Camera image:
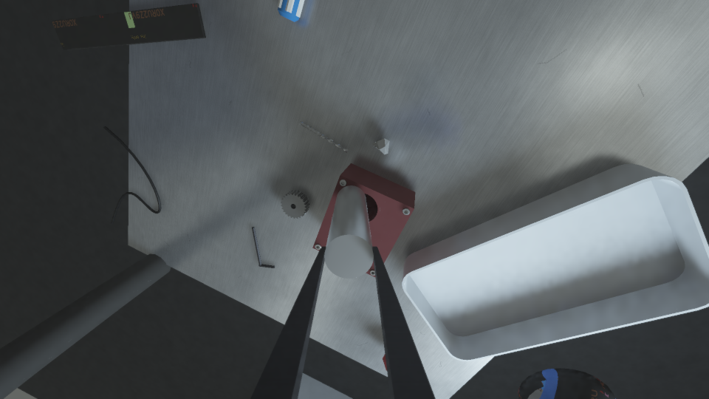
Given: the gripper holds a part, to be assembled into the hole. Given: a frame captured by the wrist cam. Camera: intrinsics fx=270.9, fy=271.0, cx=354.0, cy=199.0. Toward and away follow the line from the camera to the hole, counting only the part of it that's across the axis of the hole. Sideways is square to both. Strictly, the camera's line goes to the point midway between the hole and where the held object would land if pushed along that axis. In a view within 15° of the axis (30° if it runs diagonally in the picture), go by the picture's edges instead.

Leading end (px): x=351, y=199
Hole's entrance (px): x=361, y=208
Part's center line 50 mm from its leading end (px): x=350, y=219
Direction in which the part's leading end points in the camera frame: [0.00, -0.30, 0.95]
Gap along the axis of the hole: 5 mm
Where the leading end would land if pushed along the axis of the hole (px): x=352, y=197
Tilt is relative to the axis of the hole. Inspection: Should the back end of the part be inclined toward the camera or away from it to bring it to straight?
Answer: The back end should be inclined 11° away from the camera.
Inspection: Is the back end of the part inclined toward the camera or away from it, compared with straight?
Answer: The back end is inclined 11° toward the camera.
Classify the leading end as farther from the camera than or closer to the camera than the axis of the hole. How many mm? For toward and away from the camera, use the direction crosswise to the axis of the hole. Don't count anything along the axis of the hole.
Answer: Closer, 5 mm
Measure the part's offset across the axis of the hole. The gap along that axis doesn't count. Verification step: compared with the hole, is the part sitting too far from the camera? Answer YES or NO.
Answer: NO
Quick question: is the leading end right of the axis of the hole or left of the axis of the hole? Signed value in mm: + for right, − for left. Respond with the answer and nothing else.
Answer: -12
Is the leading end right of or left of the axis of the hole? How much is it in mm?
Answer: Left, 12 mm
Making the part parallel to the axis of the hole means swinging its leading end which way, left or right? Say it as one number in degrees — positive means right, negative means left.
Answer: +9
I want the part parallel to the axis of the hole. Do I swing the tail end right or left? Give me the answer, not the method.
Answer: Left
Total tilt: 14 deg
